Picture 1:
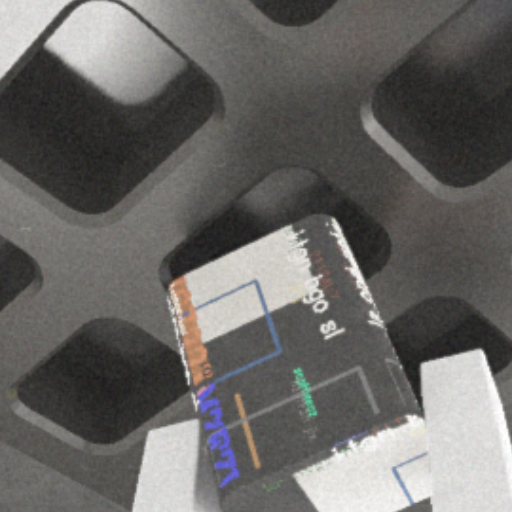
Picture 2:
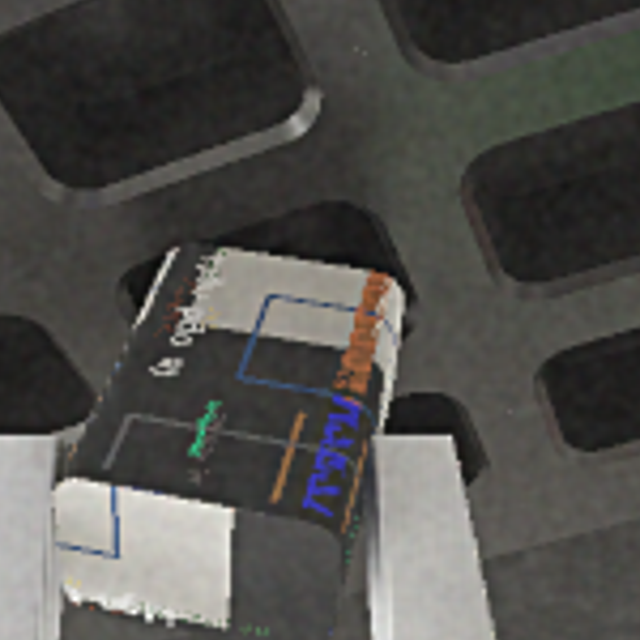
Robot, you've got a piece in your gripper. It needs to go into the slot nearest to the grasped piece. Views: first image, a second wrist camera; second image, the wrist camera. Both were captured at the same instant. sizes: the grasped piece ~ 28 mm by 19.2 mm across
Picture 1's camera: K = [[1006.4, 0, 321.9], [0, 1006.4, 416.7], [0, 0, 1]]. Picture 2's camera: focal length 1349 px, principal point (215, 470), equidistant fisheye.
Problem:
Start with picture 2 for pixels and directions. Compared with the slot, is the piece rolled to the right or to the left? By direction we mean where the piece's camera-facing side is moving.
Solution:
right
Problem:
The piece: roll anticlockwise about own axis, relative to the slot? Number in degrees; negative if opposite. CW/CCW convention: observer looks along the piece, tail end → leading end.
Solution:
-24
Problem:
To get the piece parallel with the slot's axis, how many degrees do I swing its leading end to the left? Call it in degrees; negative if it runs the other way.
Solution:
14
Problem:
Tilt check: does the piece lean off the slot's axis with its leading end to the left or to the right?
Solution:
right
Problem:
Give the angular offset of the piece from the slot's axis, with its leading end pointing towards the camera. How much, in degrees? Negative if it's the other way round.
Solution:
-7
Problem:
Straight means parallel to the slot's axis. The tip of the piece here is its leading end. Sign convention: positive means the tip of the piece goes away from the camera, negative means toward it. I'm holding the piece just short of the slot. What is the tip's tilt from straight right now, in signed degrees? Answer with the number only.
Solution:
7
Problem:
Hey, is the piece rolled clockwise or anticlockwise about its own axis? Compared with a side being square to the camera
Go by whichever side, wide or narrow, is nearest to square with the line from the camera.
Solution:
anticlockwise
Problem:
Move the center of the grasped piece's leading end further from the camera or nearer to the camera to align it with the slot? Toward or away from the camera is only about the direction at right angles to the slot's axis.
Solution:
further
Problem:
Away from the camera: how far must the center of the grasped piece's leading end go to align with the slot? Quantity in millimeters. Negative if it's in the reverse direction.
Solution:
1.0
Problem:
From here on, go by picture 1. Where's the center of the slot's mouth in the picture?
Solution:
(273, 262)
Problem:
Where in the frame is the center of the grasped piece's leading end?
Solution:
(267, 288)
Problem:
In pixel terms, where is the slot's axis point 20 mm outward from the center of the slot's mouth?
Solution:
(268, 353)
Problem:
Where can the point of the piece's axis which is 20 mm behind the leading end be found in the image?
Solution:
(299, 380)
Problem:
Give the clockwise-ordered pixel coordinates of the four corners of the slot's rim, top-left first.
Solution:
(154, 275), (293, 160), (395, 249), (257, 348)
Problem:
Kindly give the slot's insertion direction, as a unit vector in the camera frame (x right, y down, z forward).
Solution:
[0.01, -0.75, 0.66]
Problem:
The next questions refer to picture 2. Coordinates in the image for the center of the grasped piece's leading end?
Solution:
(281, 323)
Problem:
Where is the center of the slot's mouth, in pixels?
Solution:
(269, 305)
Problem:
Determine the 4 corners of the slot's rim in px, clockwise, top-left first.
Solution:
(112, 281), (359, 199), (419, 329), (190, 398)
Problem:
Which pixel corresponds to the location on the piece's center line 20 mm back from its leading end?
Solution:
(242, 433)
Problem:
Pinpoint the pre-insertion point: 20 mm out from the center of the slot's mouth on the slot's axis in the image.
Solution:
(275, 428)
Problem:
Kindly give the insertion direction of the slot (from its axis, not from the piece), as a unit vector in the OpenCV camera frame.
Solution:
[0.00, -0.76, 0.64]
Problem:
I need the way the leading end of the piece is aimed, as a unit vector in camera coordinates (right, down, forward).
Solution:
[0.24, -0.67, 0.70]
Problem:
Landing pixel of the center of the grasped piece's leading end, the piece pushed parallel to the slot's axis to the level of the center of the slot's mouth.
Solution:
(280, 298)
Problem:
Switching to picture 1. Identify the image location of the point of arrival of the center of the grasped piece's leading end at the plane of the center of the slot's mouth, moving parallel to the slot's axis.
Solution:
(268, 270)
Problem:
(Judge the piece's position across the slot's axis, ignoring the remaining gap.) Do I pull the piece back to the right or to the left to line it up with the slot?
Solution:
right
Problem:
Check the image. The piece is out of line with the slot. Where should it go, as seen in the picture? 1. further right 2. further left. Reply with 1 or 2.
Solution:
1
